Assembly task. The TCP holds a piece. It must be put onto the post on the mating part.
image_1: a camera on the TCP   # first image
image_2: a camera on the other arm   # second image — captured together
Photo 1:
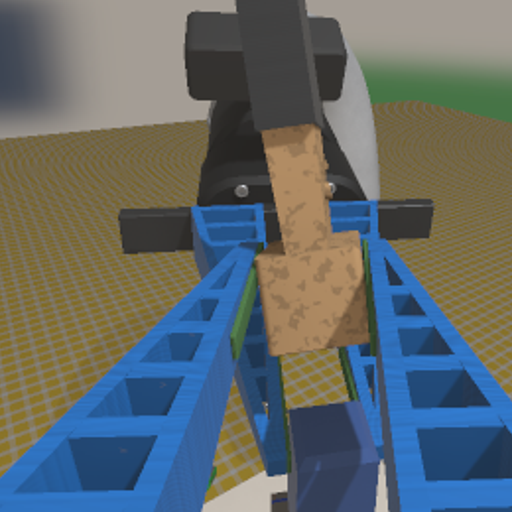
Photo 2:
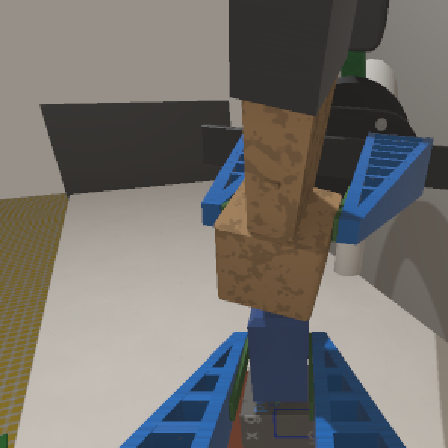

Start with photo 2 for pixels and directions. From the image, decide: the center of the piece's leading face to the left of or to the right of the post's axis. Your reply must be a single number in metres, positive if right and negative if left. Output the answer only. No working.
-0.0007
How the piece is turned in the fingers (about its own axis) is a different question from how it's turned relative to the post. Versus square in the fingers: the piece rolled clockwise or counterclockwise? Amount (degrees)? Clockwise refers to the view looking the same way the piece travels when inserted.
clockwise, 1°
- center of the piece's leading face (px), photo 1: (324, 331)
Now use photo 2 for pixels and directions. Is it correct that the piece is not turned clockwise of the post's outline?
No
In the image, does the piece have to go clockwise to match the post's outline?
No.
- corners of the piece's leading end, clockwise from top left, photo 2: (246, 240), (327, 260), (309, 323), (215, 298)
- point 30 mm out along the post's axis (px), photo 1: (338, 305)
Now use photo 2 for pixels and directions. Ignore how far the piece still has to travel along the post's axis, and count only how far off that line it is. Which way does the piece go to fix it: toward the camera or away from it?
Away from the camera, 12.4 mm.
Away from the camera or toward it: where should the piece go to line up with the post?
Away from it
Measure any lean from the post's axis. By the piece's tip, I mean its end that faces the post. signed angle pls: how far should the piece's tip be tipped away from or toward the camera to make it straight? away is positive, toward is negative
-19°
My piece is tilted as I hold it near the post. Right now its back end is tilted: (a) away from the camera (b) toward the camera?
b
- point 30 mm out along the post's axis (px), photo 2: (275, 203)
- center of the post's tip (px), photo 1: (332, 426)
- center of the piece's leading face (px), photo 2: (275, 278)
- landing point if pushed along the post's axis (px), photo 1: (321, 385)
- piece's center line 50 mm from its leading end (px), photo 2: (299, 44)
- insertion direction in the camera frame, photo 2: [0.00, 0.88, 0.47]
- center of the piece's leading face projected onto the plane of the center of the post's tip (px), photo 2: (277, 330)
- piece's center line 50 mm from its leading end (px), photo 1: (291, 111)
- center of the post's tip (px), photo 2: (279, 305)
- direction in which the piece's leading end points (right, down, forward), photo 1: [0.14, 0.99, 0.05]
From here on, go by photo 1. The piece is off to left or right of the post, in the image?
Left
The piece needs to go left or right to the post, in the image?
Right
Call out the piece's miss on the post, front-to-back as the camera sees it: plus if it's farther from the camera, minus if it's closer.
+12.2 mm
